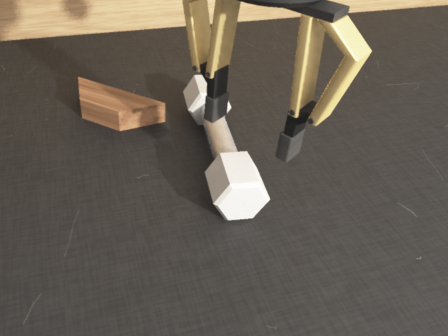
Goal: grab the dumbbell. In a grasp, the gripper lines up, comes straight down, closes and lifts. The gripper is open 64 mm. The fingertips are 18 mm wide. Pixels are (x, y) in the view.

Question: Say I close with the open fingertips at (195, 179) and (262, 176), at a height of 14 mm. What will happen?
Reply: It swings in the fingers, since they grip too far from its center of mass.
